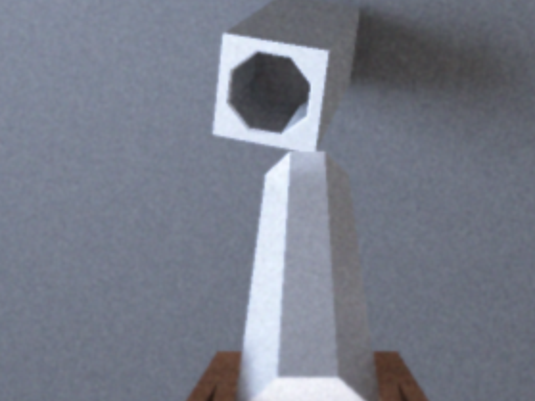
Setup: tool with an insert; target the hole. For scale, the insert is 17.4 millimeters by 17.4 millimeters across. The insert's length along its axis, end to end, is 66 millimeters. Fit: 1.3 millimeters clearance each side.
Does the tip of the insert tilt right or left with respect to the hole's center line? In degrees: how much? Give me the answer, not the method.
Left, 11.0 degrees
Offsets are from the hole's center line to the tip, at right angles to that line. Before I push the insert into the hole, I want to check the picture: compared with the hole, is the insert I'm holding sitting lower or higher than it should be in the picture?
lower
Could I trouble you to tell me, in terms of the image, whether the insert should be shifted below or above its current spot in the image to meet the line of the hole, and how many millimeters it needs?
Above, 12.7 mm
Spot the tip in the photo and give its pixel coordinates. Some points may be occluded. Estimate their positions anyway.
(307, 190)
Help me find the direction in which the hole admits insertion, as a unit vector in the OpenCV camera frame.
[0.19, -0.18, 0.96]
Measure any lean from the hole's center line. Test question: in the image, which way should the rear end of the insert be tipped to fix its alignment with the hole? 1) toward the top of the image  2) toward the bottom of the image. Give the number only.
1
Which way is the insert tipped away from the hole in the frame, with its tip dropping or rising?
rising
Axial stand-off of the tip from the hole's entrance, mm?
25.9 mm
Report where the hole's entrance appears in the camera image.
(269, 93)
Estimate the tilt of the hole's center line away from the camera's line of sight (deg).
21.9 degrees
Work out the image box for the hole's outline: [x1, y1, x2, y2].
[229, 53, 309, 133]
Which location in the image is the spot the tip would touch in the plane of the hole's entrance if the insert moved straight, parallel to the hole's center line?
(327, 146)
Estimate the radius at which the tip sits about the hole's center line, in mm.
19.4 mm
